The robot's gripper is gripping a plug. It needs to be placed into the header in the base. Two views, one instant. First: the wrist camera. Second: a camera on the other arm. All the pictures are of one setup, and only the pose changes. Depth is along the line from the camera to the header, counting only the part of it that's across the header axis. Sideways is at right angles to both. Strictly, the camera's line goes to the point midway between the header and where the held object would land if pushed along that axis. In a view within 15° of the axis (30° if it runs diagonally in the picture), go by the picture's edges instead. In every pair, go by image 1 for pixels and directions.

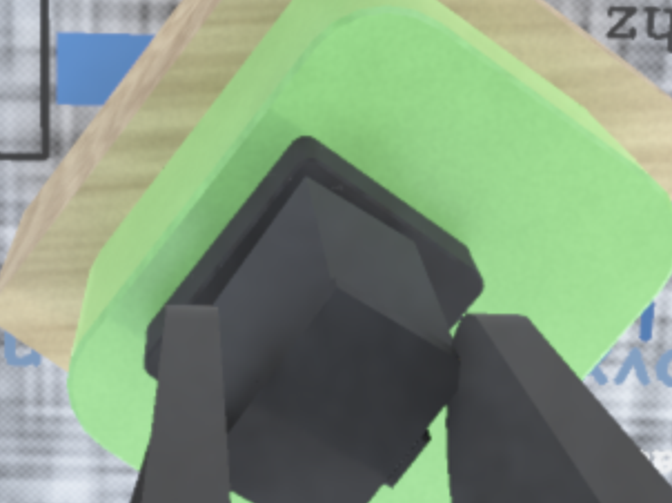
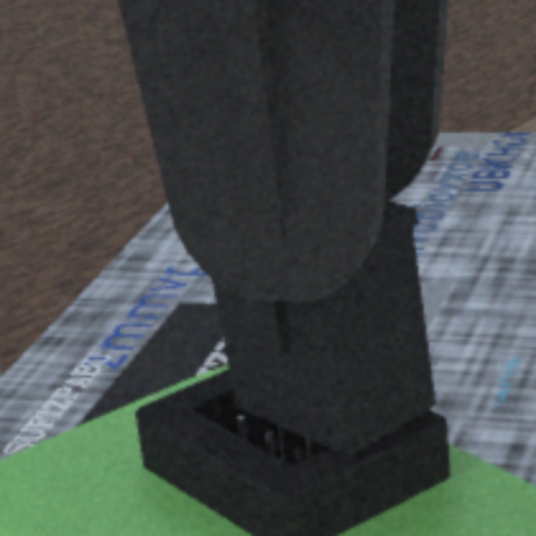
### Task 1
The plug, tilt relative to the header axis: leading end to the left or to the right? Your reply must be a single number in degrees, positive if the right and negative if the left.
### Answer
-1
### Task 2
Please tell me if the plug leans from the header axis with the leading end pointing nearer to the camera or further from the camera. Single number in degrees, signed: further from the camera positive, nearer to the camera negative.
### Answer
-3
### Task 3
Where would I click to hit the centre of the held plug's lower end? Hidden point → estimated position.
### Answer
(306, 280)
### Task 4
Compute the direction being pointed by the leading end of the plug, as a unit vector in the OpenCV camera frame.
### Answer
[0.00, -0.25, 0.97]

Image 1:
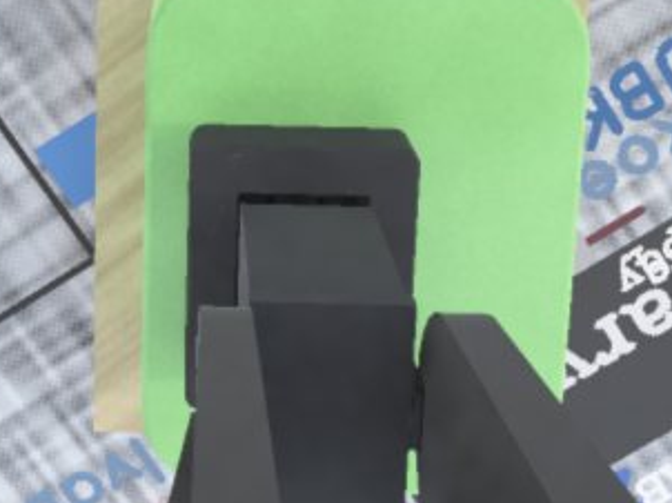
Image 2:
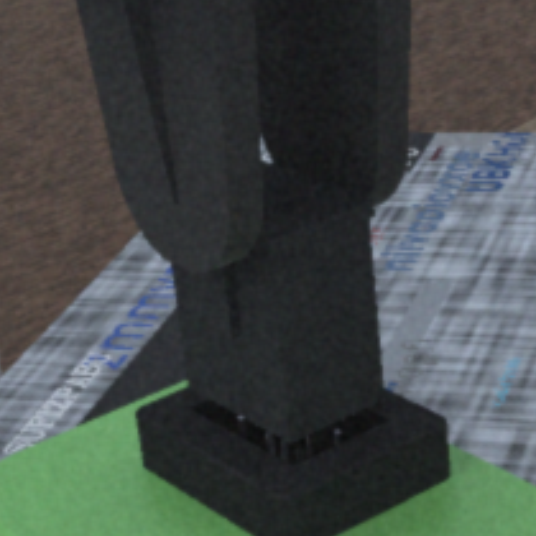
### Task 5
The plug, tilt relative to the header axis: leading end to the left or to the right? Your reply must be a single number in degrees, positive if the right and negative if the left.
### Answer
0
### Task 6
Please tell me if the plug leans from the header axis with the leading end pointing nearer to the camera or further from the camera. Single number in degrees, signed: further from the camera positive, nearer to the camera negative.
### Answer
0
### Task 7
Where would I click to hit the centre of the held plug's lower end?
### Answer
(302, 293)
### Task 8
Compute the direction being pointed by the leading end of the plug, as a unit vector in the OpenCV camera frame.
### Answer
[0.01, -0.18, 0.98]

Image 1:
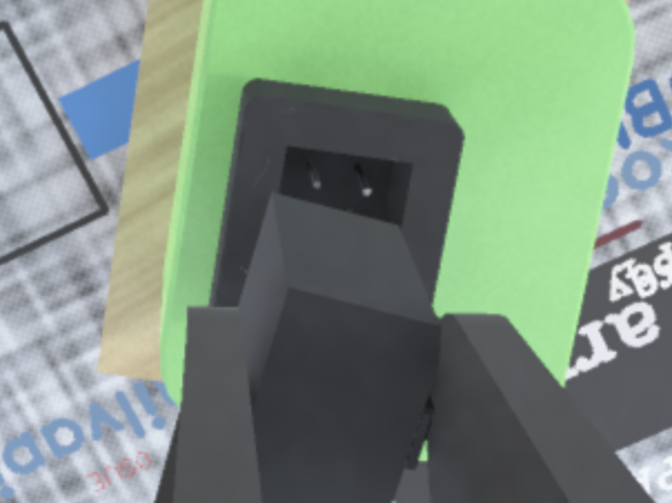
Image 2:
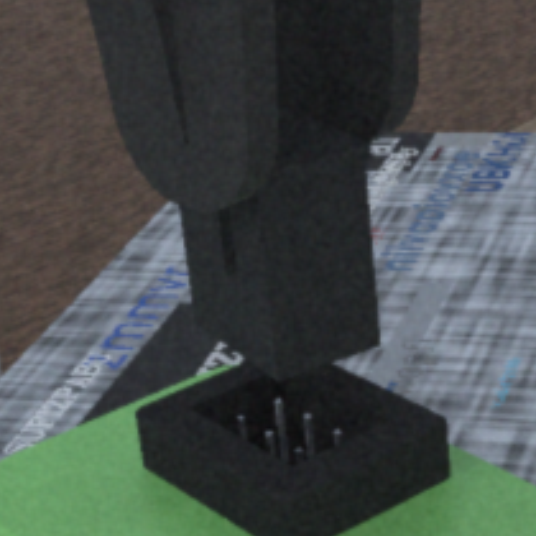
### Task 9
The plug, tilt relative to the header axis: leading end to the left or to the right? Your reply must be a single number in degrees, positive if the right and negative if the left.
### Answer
0
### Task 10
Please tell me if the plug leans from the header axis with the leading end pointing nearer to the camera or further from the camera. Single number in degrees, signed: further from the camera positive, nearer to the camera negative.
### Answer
0
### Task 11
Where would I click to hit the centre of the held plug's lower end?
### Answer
(308, 293)
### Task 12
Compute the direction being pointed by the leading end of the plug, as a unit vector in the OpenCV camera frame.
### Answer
[0.01, -0.18, 0.98]

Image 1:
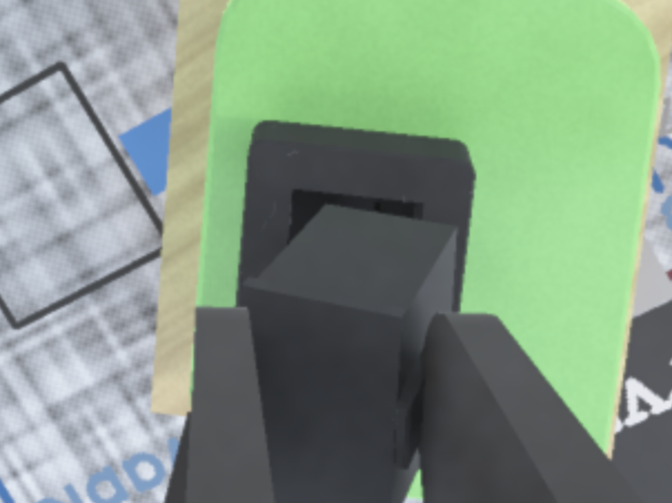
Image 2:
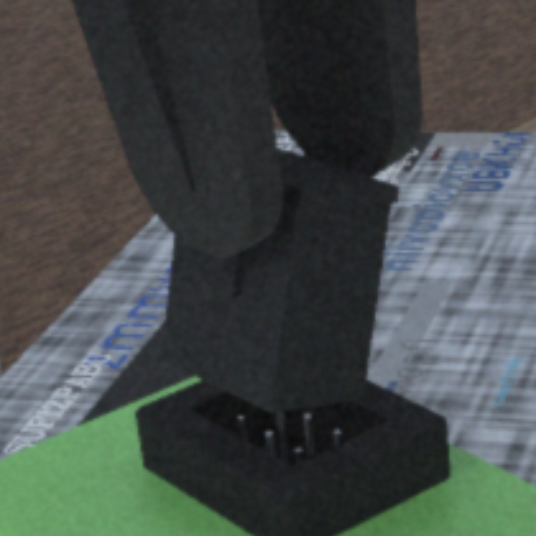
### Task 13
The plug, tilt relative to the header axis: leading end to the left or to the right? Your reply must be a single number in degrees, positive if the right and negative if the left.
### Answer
16
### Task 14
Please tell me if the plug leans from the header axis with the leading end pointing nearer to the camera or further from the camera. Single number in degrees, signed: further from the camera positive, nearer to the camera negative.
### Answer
2
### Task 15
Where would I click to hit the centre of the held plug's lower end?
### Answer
(386, 304)
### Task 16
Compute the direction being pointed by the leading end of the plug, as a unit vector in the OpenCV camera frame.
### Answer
[0.40, -0.15, 0.90]

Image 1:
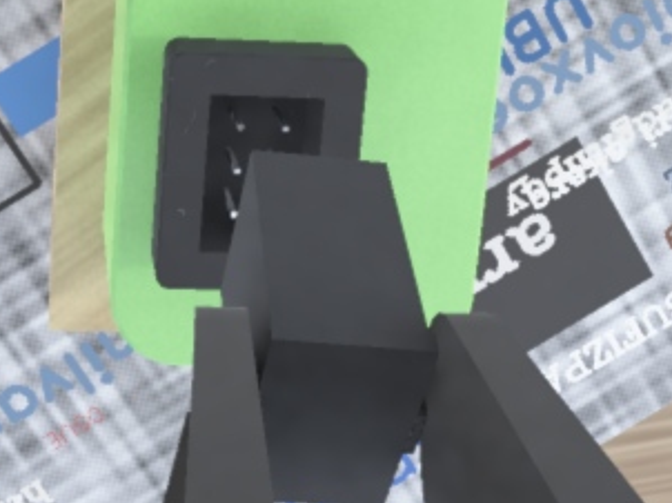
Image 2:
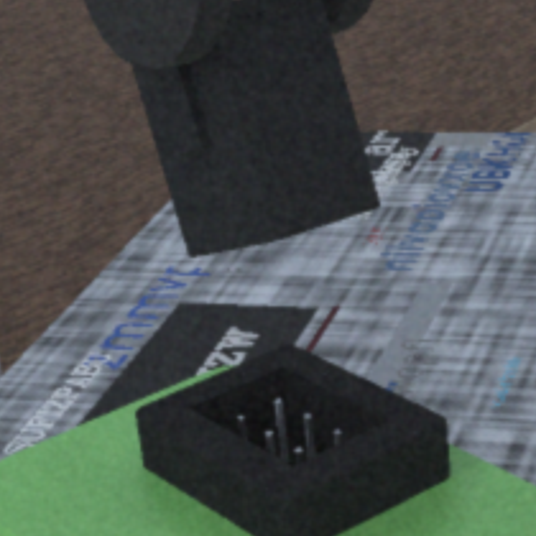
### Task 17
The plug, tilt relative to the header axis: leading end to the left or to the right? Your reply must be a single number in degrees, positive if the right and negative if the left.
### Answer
12
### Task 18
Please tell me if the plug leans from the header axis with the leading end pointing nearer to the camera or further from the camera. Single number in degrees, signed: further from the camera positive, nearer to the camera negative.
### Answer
-18
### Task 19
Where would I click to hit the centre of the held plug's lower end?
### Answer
(300, 227)
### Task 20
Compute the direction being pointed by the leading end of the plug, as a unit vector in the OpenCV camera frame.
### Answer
[-0.02, -0.53, 0.85]

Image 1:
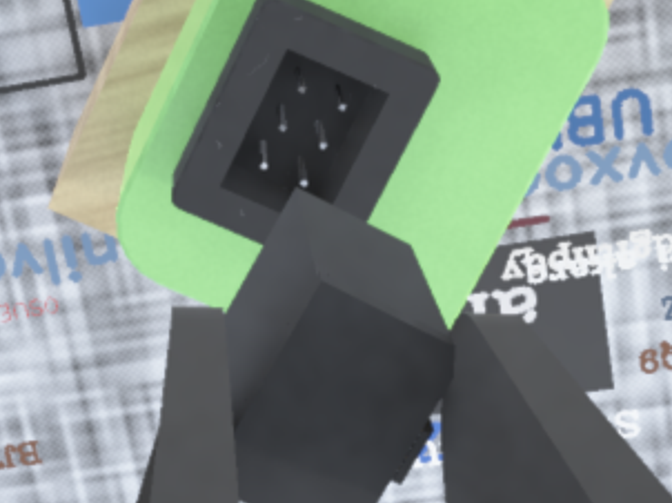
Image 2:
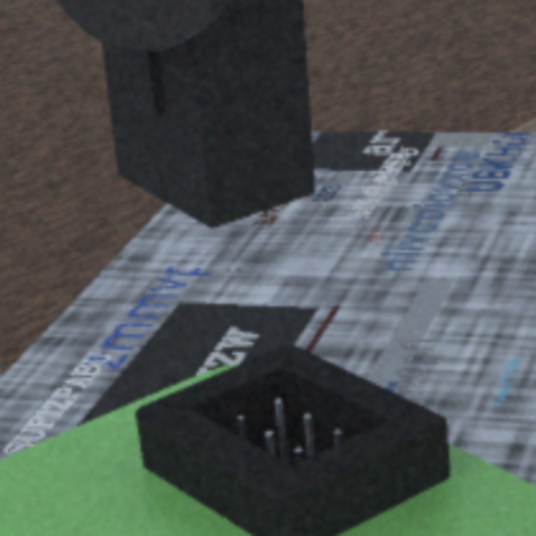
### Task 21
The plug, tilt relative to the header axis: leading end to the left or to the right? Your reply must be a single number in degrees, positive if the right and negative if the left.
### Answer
-2
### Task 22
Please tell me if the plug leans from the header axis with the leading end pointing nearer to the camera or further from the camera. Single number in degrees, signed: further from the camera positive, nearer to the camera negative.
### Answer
2
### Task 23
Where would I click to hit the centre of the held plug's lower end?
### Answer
(308, 293)
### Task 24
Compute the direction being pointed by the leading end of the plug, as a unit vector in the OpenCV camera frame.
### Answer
[0.01, -0.18, 0.98]
